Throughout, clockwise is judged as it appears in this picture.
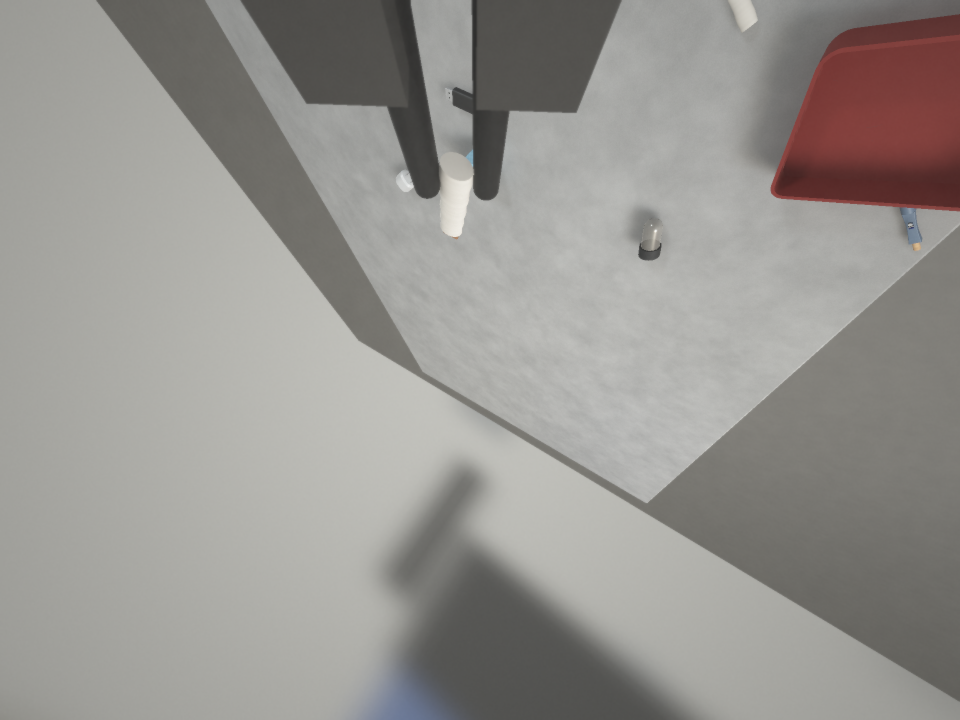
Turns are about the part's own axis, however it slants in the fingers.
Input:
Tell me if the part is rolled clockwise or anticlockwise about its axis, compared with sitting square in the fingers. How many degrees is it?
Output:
24 degrees clockwise
